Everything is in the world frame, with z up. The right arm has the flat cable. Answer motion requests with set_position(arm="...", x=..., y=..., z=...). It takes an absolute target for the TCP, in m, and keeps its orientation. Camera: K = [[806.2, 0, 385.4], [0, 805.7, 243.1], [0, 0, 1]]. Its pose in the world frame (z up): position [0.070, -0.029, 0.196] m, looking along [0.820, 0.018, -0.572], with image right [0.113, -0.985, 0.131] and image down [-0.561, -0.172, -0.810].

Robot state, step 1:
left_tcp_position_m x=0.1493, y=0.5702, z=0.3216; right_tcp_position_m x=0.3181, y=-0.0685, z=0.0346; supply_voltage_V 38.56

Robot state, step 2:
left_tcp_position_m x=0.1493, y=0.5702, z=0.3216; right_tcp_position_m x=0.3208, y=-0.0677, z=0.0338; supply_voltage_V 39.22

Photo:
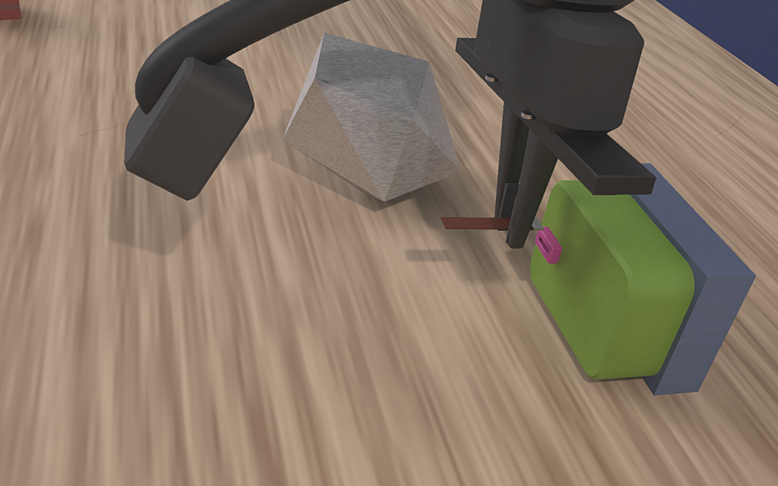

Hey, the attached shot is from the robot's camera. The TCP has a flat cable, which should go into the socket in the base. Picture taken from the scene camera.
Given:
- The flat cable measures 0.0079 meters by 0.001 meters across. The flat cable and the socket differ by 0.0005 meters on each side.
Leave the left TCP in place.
set_position(arm="left", x=0.1493, y=0.5702, z=0.3216)

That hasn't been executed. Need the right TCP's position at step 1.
x=0.3181, y=-0.0685, z=0.0346

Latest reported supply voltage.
39.22 V

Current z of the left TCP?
0.3216

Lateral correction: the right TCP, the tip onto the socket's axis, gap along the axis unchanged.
set_position(arm="right", x=0.3242, y=-0.0665, z=0.0214)
